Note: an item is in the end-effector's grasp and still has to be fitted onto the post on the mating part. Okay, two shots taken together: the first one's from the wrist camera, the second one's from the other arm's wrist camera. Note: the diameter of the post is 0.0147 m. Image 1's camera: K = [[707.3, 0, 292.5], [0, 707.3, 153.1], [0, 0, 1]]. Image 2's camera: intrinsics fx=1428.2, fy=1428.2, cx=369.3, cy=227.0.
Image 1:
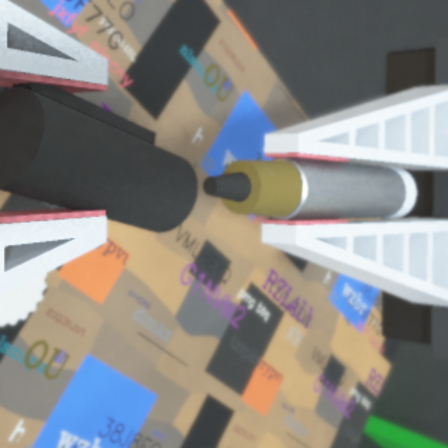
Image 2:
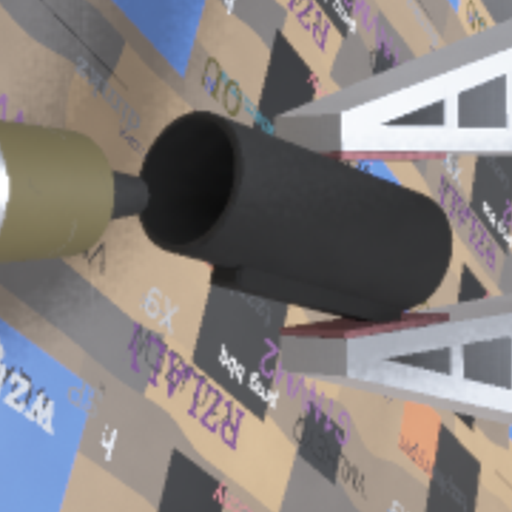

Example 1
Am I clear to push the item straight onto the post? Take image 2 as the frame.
No. Swing the item's tail end 11° up in the image and 8° farther from the camera, pivoting on its leading end. Move the item 1.9 mm down in the image and 2.0 mm closer to the camera. Then push it straight on.

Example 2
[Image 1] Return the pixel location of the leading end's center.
(165, 193)

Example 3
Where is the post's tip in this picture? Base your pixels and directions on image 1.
(209, 185)

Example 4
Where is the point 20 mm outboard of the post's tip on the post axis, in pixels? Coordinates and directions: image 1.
(144, 183)

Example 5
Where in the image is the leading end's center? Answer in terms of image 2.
(186, 180)

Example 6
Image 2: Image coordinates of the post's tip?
(133, 195)

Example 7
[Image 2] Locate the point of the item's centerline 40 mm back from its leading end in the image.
(386, 246)

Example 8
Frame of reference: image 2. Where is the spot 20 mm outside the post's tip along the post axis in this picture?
(239, 198)

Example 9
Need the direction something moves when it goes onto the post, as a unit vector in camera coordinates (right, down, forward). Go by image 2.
[-0.51, 0.00, -0.86]

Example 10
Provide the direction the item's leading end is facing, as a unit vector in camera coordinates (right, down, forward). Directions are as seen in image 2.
[-0.60, -0.20, -0.77]

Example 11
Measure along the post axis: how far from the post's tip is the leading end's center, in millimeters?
12.0 mm

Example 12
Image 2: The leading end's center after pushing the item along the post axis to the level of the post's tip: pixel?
(119, 177)

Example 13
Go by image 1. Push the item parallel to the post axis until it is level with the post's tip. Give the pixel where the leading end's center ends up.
(203, 194)
